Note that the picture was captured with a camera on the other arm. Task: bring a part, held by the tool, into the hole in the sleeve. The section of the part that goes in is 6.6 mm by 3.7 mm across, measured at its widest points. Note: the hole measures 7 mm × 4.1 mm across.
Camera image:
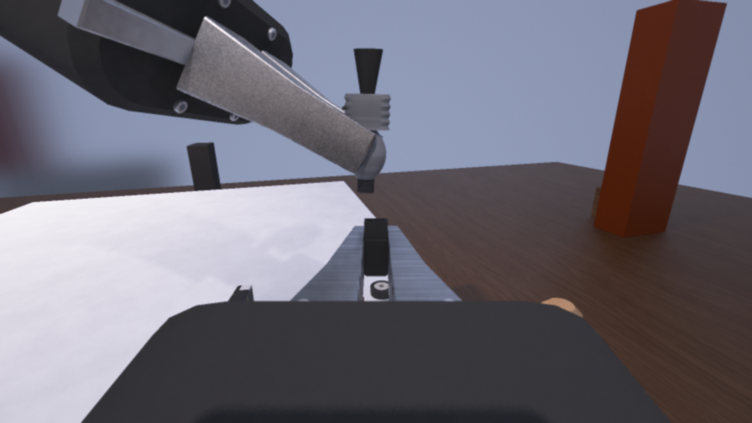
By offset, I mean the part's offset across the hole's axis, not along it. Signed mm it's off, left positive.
4 mm

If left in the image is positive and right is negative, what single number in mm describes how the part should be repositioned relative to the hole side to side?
-4 mm

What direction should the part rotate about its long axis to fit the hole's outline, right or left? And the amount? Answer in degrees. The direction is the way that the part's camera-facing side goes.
Hard to tell from this view: probably between 4° left and 25° right. I'd look again from closer, or from another side.

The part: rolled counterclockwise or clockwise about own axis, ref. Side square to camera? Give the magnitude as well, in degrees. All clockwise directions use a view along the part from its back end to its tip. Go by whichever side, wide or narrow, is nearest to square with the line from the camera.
Can't tell exactly from this view: probably between 22° clockwise and 7° counterclockwise. I'd look again from closer, or from another side.

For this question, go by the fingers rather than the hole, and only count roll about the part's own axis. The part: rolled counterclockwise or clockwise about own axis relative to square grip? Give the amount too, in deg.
Can't tell exactly from this view: somewhere between 8° clockwise and 21° counterclockwise. I'd look again from closer, or from another side.

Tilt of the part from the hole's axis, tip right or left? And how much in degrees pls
1° left

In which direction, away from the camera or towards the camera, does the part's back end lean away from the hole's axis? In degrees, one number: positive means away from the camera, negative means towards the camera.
-7

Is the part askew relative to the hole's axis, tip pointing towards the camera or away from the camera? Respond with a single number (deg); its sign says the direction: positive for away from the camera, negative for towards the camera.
+7
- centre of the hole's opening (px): (376, 220)
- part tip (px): (365, 191)
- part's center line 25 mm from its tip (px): (366, 129)
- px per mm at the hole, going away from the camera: 0.6
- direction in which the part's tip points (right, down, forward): [-0.03, 0.94, 0.33]
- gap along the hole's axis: 12 mm
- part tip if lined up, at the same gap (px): (376, 191)
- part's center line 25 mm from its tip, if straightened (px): (365, 128)
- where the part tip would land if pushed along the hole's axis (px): (366, 220)
